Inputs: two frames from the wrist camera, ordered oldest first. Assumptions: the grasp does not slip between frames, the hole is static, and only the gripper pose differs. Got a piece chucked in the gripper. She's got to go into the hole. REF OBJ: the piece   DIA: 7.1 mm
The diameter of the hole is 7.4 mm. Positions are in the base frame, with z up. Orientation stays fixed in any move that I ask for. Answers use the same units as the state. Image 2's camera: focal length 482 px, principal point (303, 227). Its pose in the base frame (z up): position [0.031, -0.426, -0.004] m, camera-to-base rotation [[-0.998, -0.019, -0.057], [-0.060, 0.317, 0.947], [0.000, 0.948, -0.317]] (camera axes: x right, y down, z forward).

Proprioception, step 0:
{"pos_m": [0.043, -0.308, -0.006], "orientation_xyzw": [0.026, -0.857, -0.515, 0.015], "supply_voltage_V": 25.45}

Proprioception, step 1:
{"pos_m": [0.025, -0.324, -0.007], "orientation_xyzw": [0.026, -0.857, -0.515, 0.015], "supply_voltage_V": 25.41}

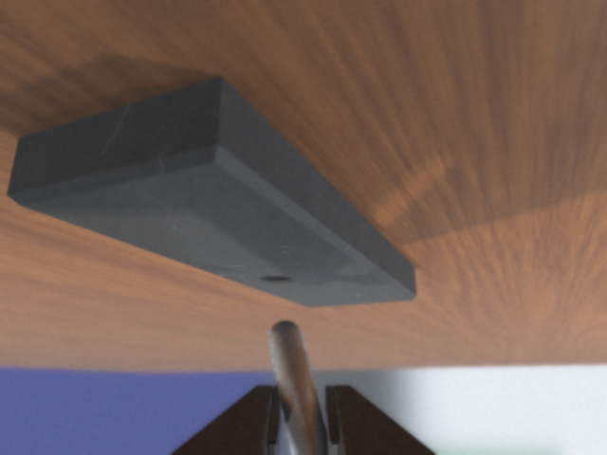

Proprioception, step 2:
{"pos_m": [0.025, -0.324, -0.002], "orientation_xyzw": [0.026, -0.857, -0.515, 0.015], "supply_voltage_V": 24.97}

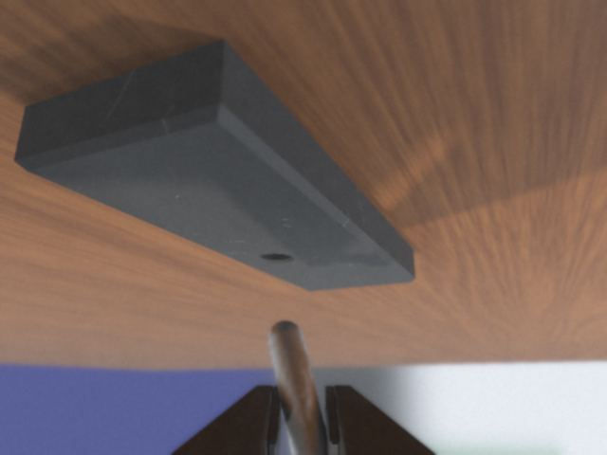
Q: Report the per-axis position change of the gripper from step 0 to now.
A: [-0.018, -0.016, 0.004]
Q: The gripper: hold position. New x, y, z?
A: [0.025, -0.324, -0.002]
